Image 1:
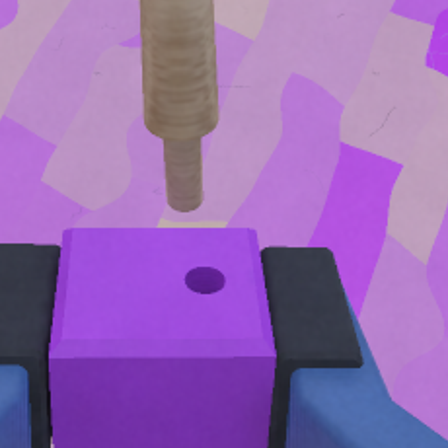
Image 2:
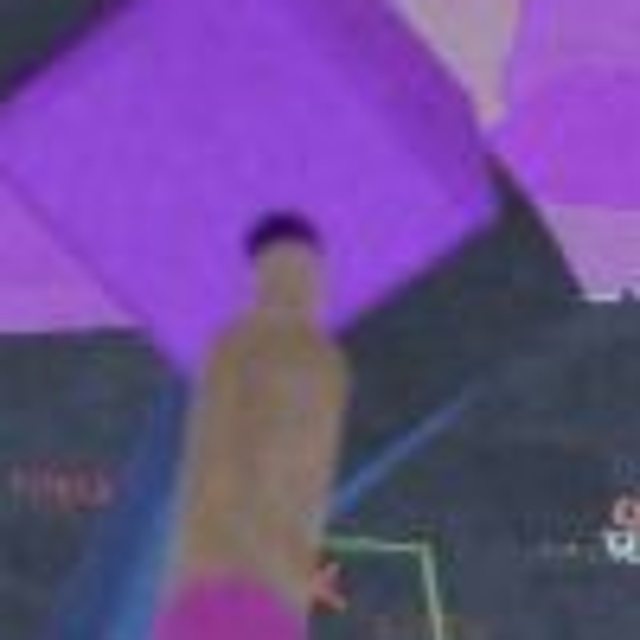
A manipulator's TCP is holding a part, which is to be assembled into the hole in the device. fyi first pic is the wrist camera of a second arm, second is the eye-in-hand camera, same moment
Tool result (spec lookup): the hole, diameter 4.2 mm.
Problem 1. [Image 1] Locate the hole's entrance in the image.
(205, 280)
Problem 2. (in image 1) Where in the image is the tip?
(184, 200)
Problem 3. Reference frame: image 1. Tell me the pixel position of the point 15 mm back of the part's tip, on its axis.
(179, 76)
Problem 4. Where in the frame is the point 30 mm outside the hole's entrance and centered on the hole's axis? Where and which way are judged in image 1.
(217, 14)
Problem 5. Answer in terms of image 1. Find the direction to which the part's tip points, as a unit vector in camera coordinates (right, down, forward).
[0.03, 0.83, 0.56]
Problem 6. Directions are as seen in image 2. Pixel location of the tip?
(290, 274)
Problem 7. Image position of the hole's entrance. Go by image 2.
(283, 246)
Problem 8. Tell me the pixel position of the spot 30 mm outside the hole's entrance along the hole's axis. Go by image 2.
(304, 557)
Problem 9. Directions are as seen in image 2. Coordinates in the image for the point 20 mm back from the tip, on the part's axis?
(254, 488)
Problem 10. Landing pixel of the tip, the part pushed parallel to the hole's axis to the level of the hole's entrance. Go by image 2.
(284, 196)
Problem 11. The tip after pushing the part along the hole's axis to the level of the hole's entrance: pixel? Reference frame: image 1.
(182, 267)
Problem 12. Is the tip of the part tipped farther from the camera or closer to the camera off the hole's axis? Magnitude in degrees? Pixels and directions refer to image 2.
0.3° closer
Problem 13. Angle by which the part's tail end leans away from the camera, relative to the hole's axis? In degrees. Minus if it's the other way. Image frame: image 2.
0.3
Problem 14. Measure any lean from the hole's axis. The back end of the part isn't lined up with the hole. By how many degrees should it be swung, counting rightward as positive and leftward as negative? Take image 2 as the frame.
+6.4°
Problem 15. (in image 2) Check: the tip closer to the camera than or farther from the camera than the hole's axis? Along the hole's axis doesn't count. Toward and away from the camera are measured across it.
closer
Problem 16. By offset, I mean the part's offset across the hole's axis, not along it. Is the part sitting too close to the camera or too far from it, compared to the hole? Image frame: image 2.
Too close
